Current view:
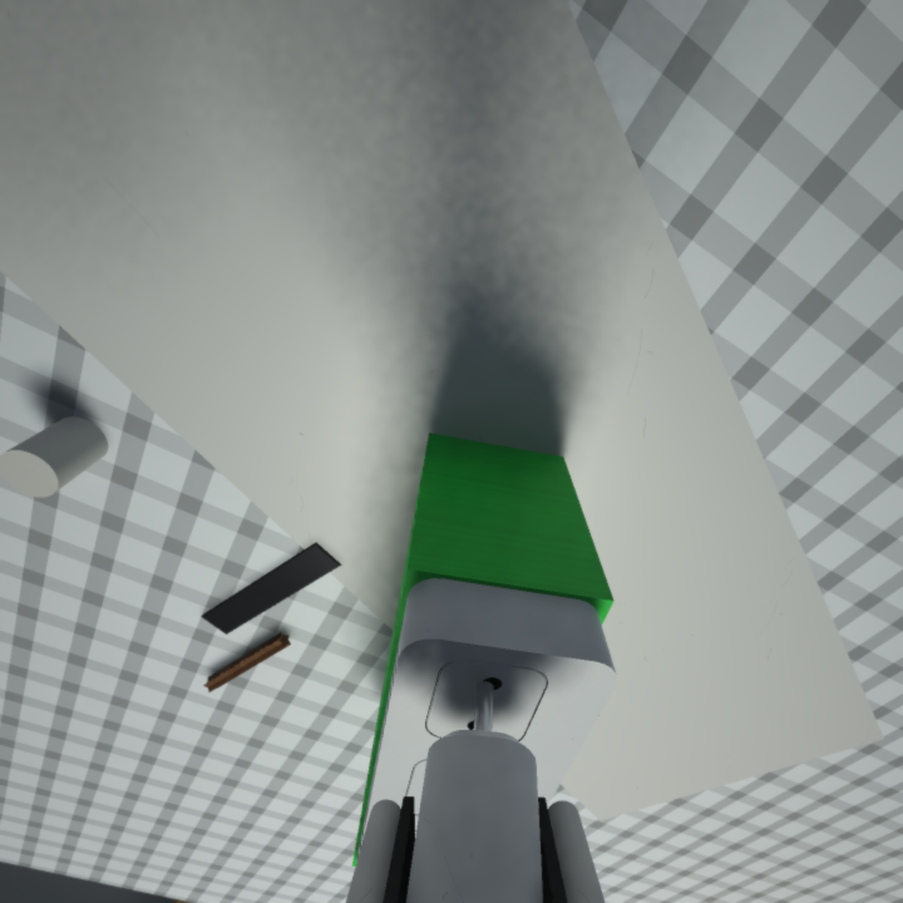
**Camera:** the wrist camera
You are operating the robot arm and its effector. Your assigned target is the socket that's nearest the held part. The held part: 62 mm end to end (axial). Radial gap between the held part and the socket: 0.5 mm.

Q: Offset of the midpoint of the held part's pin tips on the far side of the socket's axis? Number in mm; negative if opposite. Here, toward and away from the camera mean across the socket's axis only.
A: -1.0

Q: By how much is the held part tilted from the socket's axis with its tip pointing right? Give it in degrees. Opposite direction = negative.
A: 4

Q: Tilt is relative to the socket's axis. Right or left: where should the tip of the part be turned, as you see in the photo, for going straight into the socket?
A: left

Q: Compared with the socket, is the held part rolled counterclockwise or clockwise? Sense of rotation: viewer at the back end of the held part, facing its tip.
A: counterclockwise

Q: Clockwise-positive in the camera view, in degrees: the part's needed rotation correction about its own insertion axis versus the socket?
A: 12°
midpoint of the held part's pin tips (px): [484, 708]
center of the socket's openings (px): [484, 705]
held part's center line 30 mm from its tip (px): [478, 843]
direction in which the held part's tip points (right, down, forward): [0.09, -0.48, 0.87]
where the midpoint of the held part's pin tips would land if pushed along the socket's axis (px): [484, 703]
